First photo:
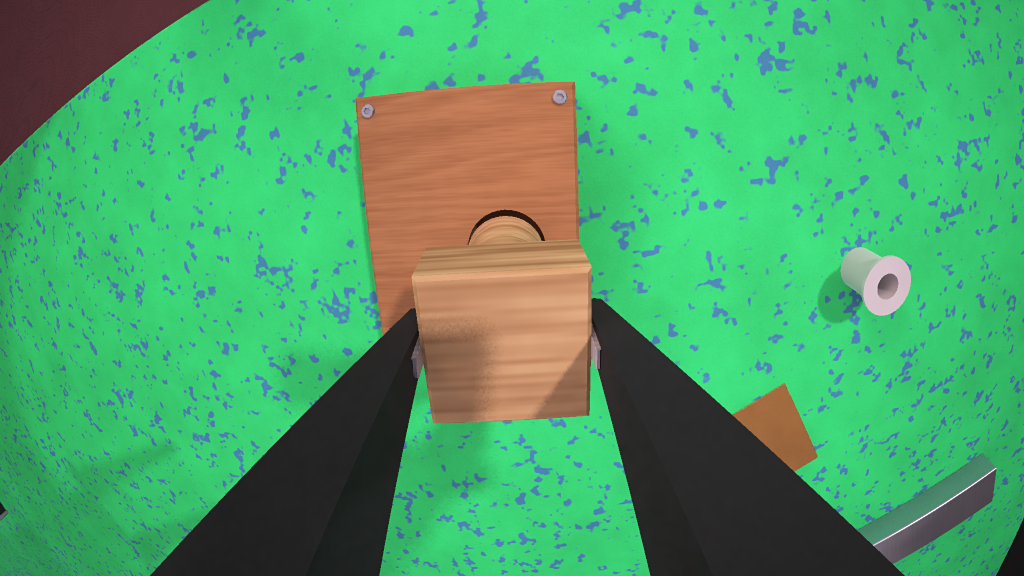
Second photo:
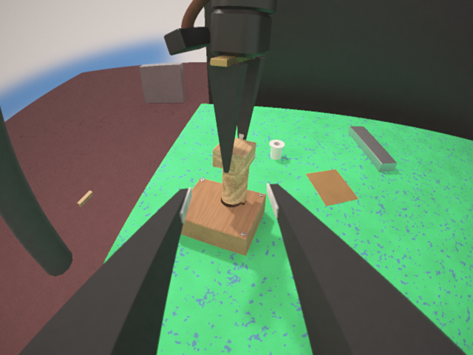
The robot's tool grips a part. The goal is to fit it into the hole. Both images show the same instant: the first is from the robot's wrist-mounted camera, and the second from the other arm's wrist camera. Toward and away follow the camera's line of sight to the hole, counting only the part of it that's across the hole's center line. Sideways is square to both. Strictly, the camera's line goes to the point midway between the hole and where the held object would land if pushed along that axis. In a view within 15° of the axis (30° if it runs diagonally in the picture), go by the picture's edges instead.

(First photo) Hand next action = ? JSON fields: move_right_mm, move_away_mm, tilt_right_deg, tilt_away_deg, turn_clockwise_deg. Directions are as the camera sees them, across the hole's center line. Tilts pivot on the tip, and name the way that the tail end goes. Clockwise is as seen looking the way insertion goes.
{"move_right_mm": -0.3, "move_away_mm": -0.7, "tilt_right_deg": -6, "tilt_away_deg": 1, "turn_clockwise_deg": 0}
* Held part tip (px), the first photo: x=505, y=253
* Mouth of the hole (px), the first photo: x=506, y=248
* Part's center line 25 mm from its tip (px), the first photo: x=505, y=276
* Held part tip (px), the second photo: x=232, y=197
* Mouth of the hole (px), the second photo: x=231, y=199
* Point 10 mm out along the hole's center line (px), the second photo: x=231, y=194
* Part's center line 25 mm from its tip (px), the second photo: x=233, y=182
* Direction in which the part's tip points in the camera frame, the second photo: [-0.06, 0.82, 0.57]
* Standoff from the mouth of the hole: 4.0 mm
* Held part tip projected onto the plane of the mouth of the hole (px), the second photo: x=232, y=199
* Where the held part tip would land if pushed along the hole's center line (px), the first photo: x=506, y=250
